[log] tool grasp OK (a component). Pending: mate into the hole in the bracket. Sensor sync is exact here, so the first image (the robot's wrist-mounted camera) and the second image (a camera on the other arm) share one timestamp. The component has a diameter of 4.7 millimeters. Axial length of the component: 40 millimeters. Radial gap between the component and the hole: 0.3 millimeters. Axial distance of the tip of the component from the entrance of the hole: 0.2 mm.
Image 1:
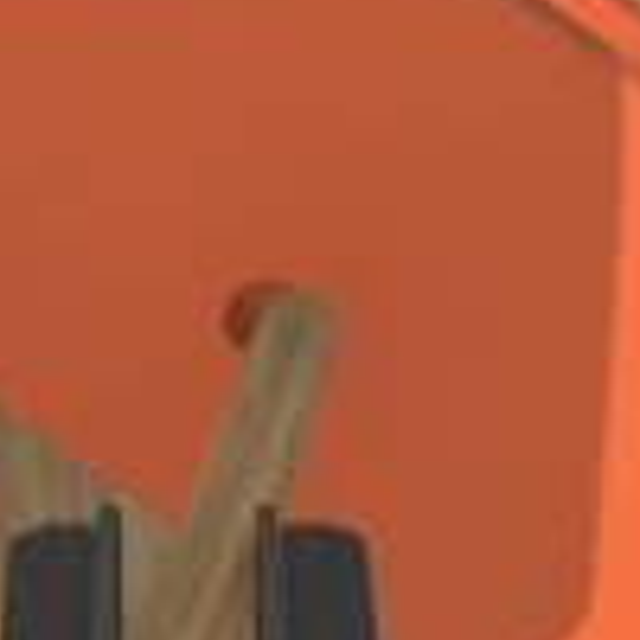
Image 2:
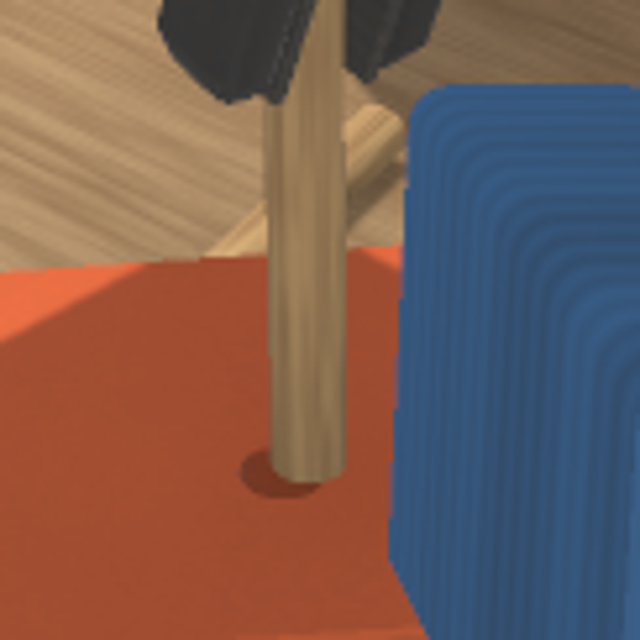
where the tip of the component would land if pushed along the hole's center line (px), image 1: (298,326)
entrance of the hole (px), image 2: (282,472)
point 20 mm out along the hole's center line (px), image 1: (207,479)
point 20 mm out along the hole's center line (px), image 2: (282,205)
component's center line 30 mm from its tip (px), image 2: (303,48)
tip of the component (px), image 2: (308,460)
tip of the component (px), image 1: (298,327)
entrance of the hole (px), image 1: (267,320)

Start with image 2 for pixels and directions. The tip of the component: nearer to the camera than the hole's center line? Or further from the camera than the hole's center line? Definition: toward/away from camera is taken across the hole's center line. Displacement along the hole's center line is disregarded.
further
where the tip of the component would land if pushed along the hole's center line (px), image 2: (308,462)
